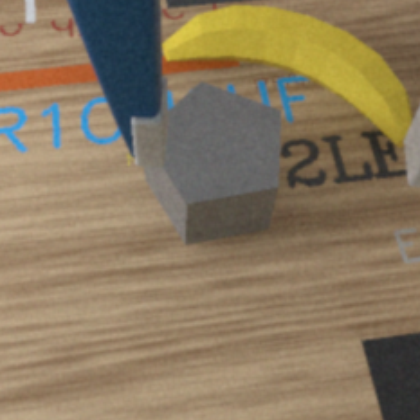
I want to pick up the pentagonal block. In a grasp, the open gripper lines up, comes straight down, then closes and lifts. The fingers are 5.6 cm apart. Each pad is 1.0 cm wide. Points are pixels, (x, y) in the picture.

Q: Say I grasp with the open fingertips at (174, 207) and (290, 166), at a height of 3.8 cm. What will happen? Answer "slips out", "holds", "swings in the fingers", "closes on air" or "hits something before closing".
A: holds
